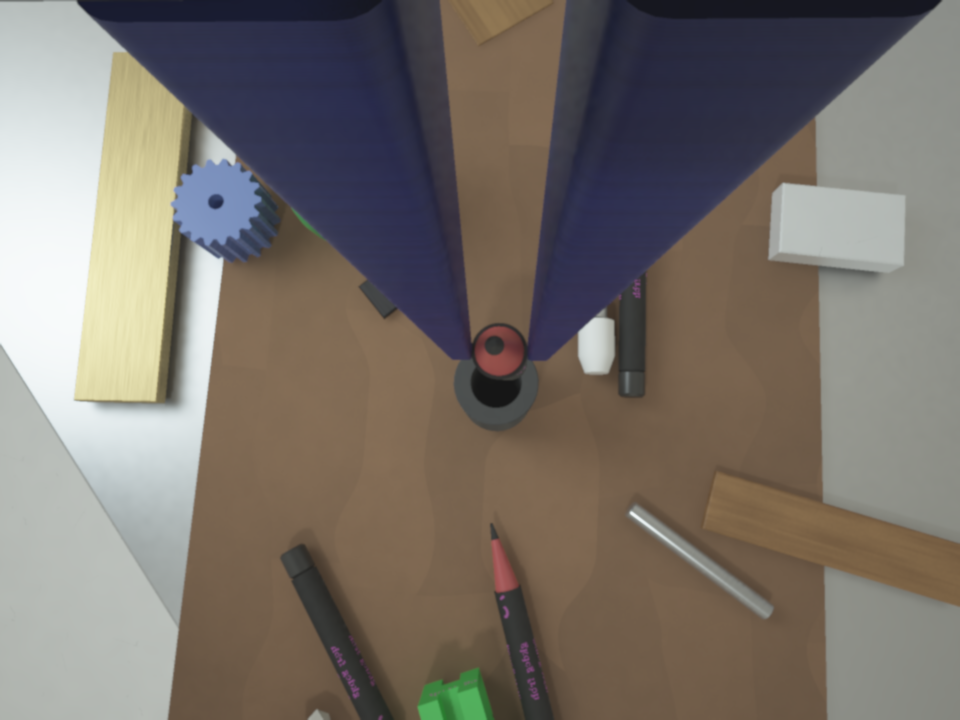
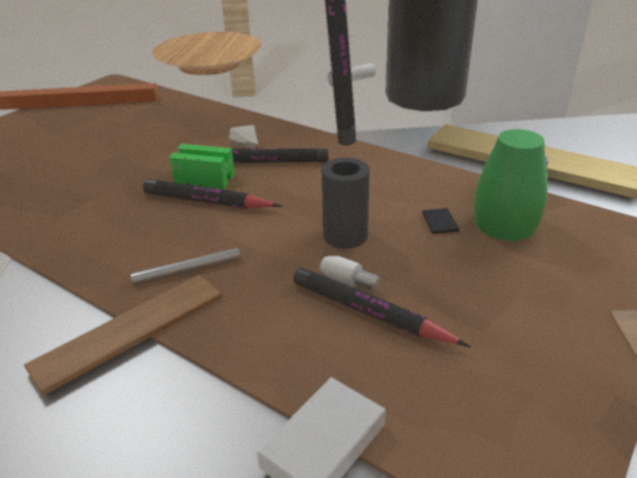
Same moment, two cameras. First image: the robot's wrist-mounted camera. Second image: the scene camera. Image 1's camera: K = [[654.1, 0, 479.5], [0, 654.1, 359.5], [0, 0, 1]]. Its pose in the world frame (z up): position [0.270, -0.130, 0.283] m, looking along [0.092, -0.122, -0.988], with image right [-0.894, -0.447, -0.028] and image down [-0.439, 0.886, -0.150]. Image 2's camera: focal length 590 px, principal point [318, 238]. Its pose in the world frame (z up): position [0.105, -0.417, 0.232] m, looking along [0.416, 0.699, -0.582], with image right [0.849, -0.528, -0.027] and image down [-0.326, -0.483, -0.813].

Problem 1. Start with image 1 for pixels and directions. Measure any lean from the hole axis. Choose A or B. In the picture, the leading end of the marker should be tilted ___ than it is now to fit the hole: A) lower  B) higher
A

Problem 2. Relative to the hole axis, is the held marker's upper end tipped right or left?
left

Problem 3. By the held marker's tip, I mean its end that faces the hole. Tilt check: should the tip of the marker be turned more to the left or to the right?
left

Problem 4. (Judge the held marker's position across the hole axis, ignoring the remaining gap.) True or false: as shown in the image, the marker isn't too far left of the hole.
True

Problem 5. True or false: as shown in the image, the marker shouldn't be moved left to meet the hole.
False

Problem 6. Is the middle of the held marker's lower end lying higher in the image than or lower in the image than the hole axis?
higher
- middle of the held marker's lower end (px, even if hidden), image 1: [509, 362]
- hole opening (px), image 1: [496, 382]
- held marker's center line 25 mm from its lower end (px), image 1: [507, 360]
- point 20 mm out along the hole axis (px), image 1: [495, 375]
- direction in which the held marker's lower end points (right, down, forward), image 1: [0.07, 0.03, 1.00]
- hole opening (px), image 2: [345, 168]
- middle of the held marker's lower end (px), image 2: [347, 142]
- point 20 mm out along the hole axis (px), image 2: [345, 138]
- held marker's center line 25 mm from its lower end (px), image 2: [343, 100]
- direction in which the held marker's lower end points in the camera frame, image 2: [0.11, 0.86, 0.50]
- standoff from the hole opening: 20.1 mm
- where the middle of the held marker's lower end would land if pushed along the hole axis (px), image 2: [347, 173]
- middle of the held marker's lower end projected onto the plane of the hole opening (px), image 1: [508, 371]

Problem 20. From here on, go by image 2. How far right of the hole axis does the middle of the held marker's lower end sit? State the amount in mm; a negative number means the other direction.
1.2

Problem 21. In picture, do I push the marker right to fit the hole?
No
